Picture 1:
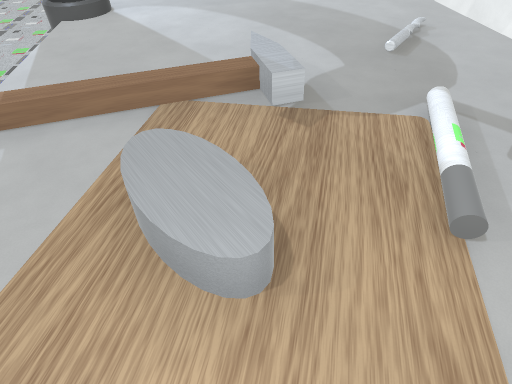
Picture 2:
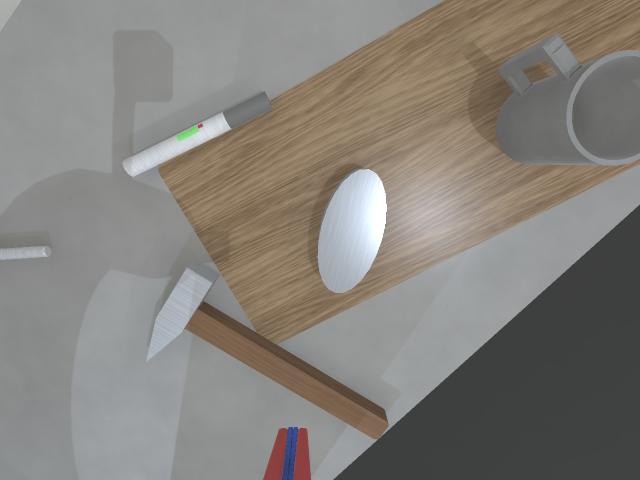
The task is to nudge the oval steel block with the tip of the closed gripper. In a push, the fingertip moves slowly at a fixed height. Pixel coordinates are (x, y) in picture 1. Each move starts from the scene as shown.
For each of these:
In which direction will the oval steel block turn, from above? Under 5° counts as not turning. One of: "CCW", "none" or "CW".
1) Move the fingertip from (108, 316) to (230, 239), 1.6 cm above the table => CCW
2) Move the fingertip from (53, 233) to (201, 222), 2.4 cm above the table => CCW
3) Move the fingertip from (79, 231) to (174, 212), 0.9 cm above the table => none
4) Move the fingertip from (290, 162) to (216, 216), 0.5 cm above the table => CW
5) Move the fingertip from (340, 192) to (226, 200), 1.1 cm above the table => none
